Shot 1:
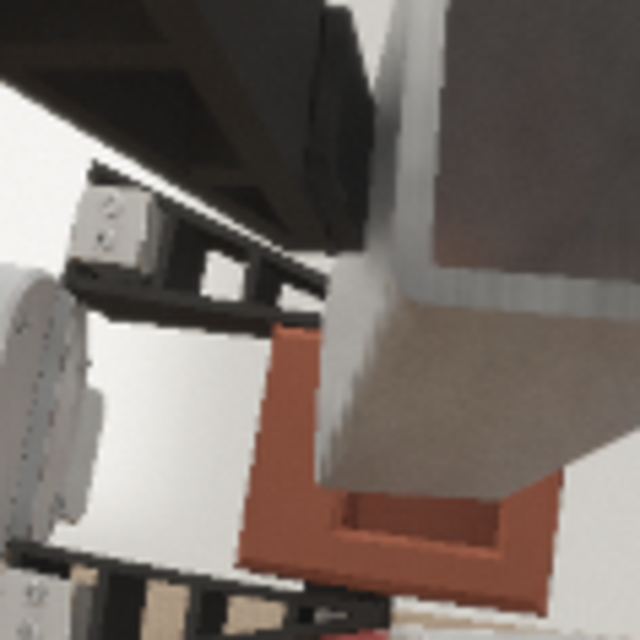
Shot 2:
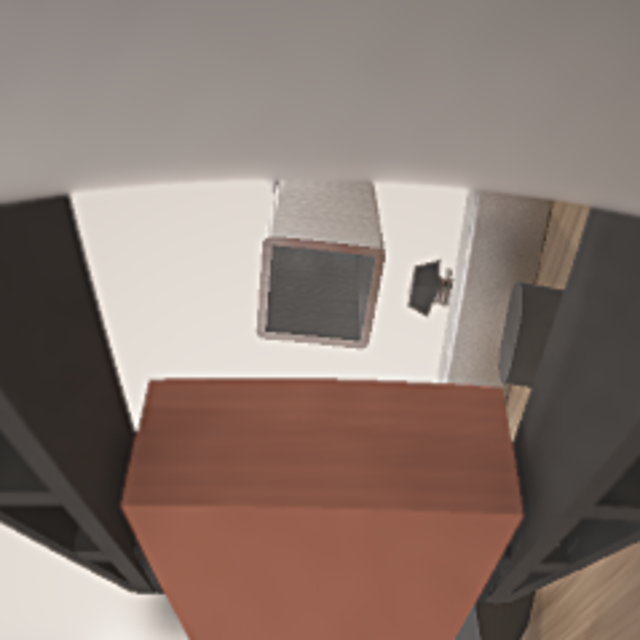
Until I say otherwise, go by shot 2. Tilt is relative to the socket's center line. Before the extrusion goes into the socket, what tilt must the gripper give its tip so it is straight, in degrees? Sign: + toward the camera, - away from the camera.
-13°
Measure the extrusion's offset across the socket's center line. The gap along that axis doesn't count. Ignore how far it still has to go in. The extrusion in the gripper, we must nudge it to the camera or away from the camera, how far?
To the camera, 6 mm.
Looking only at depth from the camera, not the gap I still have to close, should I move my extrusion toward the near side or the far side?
Toward the near side.
